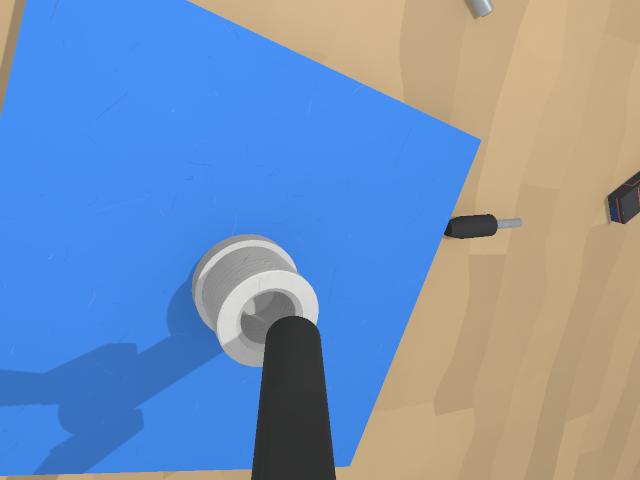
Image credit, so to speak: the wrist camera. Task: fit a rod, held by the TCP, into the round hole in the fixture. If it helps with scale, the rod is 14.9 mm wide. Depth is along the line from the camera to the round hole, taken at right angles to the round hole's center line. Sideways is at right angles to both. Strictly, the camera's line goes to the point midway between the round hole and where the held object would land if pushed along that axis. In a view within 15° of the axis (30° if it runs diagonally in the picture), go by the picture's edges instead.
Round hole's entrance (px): (270, 320)
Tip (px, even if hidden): (293, 336)
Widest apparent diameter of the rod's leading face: 40 px
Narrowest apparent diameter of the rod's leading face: 34 px
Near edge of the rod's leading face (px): (283, 321)
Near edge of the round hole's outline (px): (255, 300)
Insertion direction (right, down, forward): [-0.41, -0.30, 0.86]
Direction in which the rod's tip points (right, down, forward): [-0.06, -0.33, 0.94]
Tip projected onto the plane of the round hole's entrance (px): (288, 329)

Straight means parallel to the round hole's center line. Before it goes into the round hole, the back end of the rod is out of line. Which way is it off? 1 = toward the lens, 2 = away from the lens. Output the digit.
1

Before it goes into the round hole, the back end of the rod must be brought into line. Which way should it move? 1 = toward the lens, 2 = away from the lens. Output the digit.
2

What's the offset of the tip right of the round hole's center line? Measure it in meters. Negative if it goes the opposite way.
0.002

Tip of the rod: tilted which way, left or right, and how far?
18° to the right

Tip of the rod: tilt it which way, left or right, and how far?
18° to the left

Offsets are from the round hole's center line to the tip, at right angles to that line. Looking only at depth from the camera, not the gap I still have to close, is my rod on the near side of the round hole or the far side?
It's on the far side.

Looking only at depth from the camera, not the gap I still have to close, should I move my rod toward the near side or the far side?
Toward the near side.
